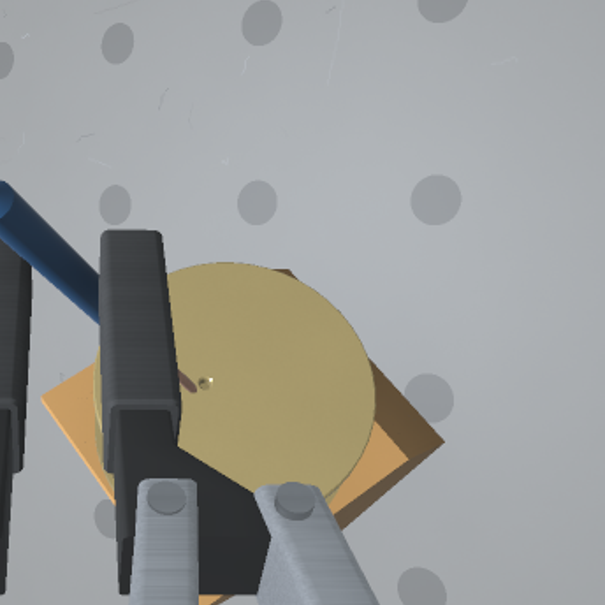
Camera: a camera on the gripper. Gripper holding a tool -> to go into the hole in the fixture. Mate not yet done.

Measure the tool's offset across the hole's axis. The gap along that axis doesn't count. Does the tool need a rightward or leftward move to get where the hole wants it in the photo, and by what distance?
Rightward, 1.7 mm
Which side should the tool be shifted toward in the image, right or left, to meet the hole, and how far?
Right, 1.7 mm
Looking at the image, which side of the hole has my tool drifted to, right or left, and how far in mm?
Left, 1.7 mm
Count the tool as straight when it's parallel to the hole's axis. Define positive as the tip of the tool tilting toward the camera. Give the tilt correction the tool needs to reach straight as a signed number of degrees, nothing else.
11
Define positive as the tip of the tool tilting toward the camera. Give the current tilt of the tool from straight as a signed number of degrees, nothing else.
-11
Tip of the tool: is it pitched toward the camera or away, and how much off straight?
Away, 11°
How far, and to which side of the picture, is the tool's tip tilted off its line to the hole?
19° to the right
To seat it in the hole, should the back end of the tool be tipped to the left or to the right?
right
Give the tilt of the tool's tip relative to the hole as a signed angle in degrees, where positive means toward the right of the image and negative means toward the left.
+19°
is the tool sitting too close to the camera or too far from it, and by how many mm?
too close to the camera, 6.2 mm
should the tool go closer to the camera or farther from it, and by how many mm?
farther from the camera, 6.2 mm
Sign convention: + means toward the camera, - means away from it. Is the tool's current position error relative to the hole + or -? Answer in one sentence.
The error is +.
